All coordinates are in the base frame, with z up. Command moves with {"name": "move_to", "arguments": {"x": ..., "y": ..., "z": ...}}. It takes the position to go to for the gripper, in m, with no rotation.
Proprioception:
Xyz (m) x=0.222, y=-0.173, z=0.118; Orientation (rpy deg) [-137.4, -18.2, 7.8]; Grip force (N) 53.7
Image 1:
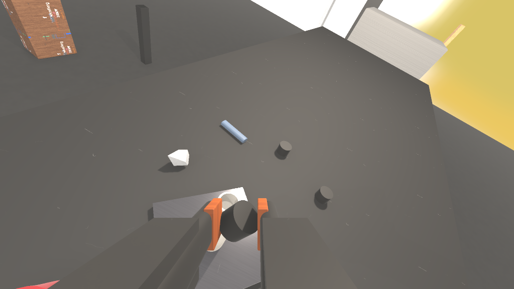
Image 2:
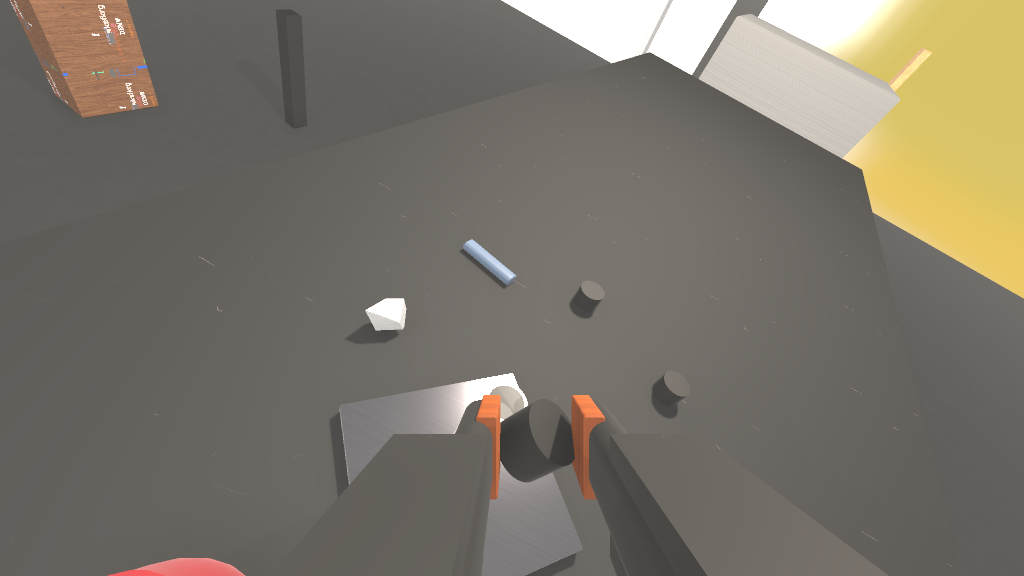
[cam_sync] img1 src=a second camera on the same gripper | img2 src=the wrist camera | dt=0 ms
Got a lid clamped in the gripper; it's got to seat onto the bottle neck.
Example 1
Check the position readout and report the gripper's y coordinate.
-0.173 m
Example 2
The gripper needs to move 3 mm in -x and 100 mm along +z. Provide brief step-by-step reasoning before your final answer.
Now at x=0.222, y=-0.173, z=0.118
Move by x=-0.003, y=0.000, z=0.100
x: 0.222 - 0.003 = 0.219
y: -0.173 + 0.000 = -0.173
z: 0.118 + 0.100 = 0.218
=> {"name": "move_to", "arguments": {"x": 0.219, "y": -0.173, "z": 0.218}}
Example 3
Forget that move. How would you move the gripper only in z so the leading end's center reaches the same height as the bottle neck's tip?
{"name": "move_to", "arguments": {"x": 0.222, "y": -0.173, "z": 0.107}}
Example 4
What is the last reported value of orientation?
[-137.4, -18.2, 7.8]
